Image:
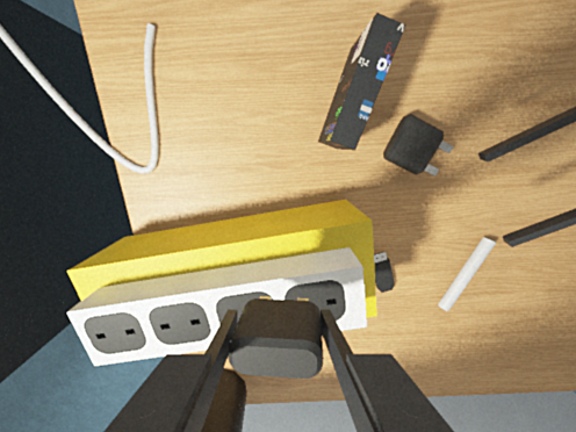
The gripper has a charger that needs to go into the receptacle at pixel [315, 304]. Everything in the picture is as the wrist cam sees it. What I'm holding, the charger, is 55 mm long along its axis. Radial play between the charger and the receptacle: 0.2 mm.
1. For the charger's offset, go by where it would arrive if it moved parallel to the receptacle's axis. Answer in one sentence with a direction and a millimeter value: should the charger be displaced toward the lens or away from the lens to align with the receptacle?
It should be displaced 17.9 mm away from the lens.

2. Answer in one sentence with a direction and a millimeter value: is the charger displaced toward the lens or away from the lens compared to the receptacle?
It is displaced 17.9 mm toward the lens.

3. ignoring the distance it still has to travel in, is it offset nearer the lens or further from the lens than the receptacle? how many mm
nearer the lens, 17.9 mm

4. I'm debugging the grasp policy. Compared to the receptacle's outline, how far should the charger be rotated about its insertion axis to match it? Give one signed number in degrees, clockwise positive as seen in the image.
-9.7°

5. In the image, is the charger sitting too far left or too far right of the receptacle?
Left

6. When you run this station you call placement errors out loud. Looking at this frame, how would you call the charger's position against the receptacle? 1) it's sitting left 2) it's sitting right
1

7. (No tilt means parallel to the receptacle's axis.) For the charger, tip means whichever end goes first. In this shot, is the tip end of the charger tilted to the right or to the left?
It's tilted to the right.
